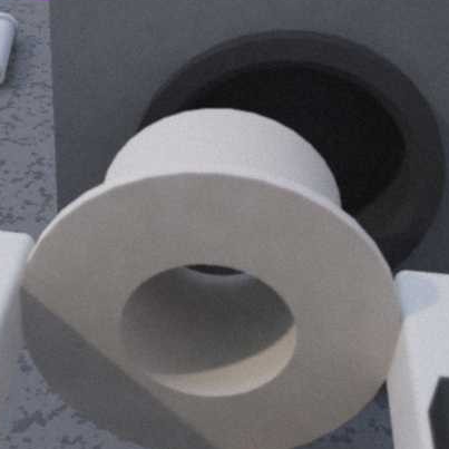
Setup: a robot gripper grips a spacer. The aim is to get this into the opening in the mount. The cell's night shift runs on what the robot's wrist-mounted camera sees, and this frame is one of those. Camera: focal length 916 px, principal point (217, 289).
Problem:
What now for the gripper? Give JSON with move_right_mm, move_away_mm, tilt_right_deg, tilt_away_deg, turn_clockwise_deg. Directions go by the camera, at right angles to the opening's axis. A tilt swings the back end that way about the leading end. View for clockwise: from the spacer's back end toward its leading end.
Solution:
{"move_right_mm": 10.2, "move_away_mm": 1.2, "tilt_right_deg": 0, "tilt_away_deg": 0, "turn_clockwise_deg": 0}

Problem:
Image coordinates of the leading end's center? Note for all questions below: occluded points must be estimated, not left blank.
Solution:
(220, 216)

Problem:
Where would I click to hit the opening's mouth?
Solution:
(285, 186)

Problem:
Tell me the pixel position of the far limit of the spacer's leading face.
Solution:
(218, 307)

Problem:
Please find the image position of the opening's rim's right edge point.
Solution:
(409, 191)

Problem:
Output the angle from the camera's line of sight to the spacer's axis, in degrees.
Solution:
35°

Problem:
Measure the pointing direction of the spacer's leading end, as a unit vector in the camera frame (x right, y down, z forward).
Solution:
[0.06, -0.63, 0.77]

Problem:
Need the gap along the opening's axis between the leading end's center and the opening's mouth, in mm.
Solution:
11.2 mm

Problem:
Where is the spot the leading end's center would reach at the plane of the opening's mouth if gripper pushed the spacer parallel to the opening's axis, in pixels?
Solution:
(224, 177)

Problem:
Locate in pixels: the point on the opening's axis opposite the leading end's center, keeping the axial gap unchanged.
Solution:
(285, 225)

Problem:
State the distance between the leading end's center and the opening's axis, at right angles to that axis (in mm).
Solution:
10.3 mm
